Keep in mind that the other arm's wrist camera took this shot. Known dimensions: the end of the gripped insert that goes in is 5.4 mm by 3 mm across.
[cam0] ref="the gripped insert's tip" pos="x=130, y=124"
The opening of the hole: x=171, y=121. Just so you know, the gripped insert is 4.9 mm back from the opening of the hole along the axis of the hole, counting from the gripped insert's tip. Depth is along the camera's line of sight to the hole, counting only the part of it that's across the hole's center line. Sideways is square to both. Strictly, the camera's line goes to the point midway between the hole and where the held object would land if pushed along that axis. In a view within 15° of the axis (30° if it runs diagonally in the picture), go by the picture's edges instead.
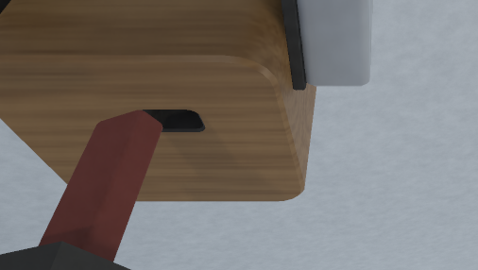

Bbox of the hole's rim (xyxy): [139, 111, 202, 130]
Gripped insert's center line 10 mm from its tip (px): x=82, y=238
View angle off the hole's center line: 59.2°
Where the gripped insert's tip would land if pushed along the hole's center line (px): x=149, y=81
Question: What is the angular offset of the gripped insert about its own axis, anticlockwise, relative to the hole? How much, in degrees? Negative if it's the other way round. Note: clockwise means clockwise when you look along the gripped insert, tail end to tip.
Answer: 23.8
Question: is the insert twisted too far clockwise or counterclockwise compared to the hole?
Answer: counterclockwise
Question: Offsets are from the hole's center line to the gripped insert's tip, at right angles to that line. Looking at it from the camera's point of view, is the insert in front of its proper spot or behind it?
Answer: front
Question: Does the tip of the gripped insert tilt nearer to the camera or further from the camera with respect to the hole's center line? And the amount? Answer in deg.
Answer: 0.0°
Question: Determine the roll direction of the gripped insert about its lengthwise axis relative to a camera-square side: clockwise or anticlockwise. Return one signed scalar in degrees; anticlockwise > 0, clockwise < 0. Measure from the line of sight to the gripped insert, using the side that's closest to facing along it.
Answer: -34.3
